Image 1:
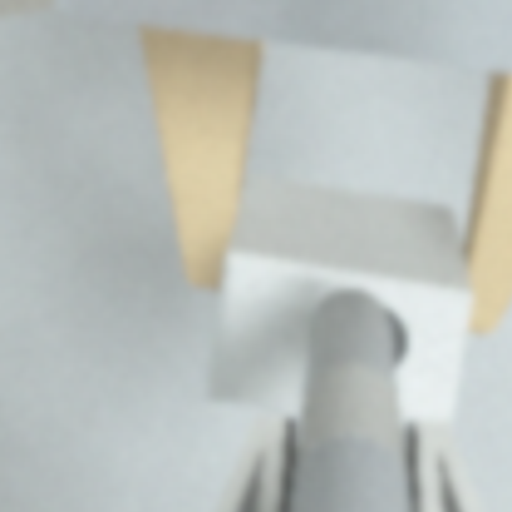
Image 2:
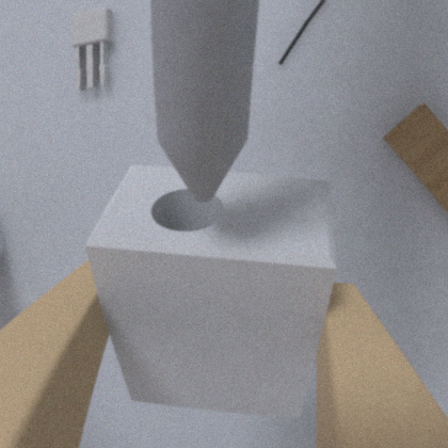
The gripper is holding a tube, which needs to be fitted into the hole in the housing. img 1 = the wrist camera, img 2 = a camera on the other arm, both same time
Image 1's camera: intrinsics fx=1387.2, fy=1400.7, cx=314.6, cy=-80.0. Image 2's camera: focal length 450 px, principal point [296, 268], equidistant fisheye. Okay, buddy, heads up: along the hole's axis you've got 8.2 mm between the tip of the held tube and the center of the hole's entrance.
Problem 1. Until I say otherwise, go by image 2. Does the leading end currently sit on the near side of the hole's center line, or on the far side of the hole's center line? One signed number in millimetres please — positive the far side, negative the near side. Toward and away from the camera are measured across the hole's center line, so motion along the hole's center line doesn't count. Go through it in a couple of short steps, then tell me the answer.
Image 2: leading end at [203, 195], hole at [187, 208]
Image 1: leading end at [351, 310], hole at [370, 341]
Let g be the gap along the axis, d the offset away from image 2's camera, and s the offset to the right in image 2
s ≈ 2.6 mm
In image 2 it looks 1.8 mm out along the axis: 0.82 g + 0.58 d - 0.01 s = 1.8
In image 1 it looks -4.7 mm out along the axis: 0.37 g + 0.93 d + 0.02 s = -4.7
Solving: g = 8.1 mm, d = -8.3 mm
Final answer: -8.3
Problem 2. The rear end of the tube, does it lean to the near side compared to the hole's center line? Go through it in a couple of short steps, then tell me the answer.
If it were straight, the tube would be seen about 56° from end-on
It's seen about 50° from end-on
Its rear end leans 56 - 50 = 6° to the near side, so its leading end points to the far side
Final answer: yes
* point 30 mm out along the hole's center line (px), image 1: [372, 423]
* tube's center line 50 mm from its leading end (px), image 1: [350, 413]
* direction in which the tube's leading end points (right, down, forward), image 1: [0.03, 0.03, 1.00]
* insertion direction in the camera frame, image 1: [0.03, -0.08, 1.00]
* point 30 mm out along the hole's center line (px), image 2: [184, 34]
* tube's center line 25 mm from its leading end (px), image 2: [204, 31]
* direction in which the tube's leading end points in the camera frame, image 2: [-0.12, 0.65, 0.75]
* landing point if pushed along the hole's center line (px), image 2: [204, 238]
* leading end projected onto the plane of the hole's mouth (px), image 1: [351, 291]
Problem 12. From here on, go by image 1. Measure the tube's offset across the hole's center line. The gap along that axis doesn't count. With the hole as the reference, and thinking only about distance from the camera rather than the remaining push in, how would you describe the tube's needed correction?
Further from the camera
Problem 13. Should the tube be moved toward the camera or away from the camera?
away from the camera
